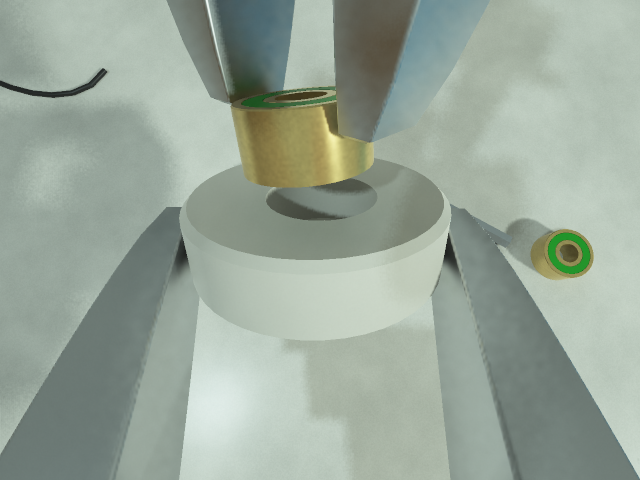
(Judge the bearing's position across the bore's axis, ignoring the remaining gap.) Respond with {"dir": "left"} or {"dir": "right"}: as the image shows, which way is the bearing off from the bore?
{"dir": "left"}

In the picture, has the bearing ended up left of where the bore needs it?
Yes

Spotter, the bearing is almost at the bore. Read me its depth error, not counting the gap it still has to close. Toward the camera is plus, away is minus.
+10.3 mm

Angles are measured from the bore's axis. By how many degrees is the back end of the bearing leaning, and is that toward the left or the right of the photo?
4°, toward the left.

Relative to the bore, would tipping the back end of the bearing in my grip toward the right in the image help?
Yes

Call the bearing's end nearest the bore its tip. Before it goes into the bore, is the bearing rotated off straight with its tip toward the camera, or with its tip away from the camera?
It's rotated with its tip toward the camera.

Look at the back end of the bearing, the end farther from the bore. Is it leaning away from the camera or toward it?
Away

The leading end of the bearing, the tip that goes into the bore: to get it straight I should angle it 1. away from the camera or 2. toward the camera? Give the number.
1
